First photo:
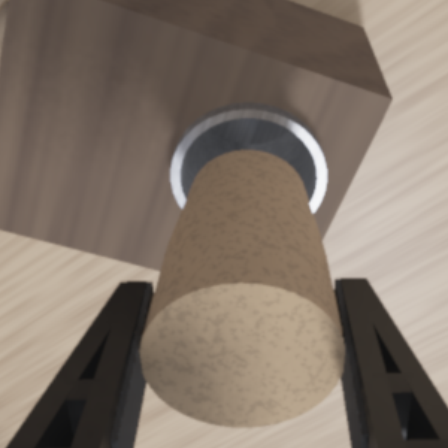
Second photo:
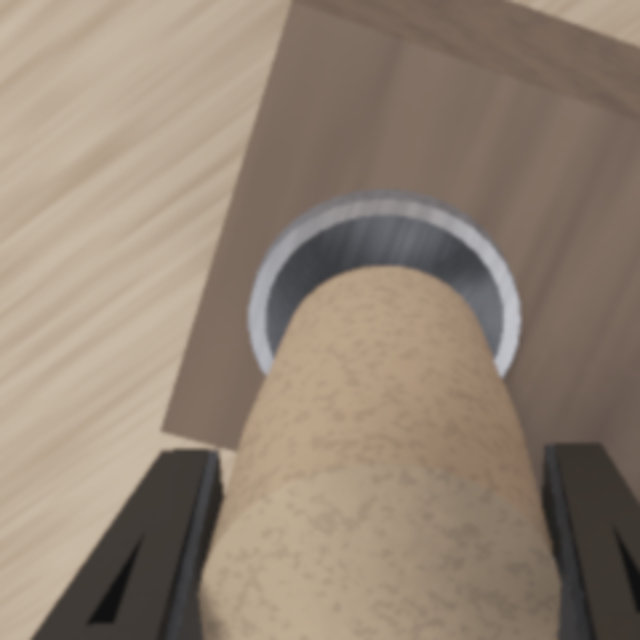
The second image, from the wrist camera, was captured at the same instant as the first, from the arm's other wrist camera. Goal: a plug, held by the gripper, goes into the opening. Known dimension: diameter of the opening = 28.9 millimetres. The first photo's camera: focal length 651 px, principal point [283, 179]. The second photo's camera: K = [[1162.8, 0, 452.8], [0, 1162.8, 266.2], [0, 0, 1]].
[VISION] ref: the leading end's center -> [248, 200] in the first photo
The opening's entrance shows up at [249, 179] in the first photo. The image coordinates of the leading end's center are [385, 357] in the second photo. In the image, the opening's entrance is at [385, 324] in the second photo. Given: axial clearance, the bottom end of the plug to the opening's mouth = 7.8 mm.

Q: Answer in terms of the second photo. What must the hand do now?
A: It's lined up and straight, so push it straight in.
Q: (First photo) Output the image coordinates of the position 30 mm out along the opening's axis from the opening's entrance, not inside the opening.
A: [246, 272]
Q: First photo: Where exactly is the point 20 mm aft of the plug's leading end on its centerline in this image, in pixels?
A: [246, 264]
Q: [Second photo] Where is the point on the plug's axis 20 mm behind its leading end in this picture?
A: [383, 458]
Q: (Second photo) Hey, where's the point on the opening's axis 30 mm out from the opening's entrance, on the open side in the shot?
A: [383, 472]
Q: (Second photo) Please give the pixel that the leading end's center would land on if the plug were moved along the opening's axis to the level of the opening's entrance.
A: [385, 324]
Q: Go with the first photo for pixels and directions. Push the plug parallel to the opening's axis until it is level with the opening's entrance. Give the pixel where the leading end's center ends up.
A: [248, 179]
